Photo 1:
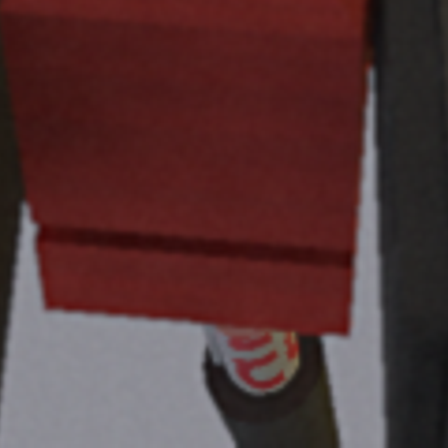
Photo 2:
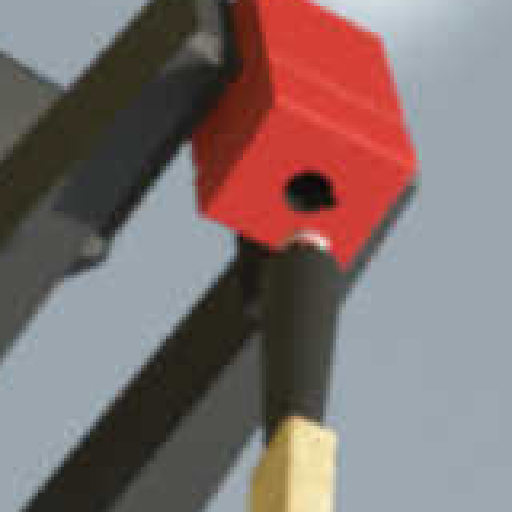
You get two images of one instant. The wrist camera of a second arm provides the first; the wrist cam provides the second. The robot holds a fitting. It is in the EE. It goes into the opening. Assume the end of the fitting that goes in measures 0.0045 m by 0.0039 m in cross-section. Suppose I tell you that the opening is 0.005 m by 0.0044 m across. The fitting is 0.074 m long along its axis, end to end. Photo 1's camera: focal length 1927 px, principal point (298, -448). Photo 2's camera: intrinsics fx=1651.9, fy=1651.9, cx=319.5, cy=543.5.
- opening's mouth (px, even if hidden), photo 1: (214, 203)
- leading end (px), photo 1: (245, 305)
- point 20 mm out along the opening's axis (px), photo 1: (224, 407)
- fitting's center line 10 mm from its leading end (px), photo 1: (278, 403)
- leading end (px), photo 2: (303, 248)
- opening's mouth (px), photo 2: (308, 192)
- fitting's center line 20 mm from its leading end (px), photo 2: (295, 390)
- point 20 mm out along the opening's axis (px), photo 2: (336, 338)
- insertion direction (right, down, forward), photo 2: [-0.12, -0.70, 0.70]
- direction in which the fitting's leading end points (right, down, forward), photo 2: [0.02, -0.64, 0.77]
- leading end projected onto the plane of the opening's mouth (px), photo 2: (292, 188)
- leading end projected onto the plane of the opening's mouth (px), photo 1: (242, 210)
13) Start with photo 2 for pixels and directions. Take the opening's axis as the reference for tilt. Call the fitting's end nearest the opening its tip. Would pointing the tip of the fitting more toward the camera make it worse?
No
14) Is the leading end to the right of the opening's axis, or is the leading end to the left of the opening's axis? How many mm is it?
left, 1 mm
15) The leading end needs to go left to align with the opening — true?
no
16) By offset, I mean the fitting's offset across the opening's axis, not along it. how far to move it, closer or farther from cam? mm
farther, 1 mm
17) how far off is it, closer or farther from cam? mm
closer, 1 mm
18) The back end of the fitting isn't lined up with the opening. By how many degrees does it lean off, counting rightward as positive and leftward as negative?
-6.9°
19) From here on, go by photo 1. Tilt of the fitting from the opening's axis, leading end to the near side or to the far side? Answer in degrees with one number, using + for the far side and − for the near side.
1.3
